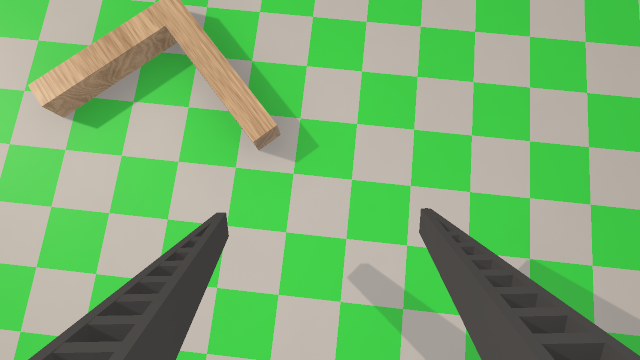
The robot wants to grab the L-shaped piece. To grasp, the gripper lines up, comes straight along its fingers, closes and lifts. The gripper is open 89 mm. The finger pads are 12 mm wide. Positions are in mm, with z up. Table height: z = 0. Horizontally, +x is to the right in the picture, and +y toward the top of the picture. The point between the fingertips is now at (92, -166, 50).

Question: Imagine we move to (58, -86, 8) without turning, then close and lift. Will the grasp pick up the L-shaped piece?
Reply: Yes.

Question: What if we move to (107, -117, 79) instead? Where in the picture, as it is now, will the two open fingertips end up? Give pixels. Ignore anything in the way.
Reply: (251, 98) and (469, 93)

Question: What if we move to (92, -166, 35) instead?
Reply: (235, 226) and (412, 222)

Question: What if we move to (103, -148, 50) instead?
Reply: (252, 186) and (441, 182)

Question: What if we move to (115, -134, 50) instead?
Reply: (278, 156) and (464, 152)

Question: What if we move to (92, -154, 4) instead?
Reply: (248, 208) and (398, 205)

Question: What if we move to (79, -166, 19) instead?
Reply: (217, 228) and (380, 225)

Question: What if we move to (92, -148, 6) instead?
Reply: (248, 199) and (398, 196)
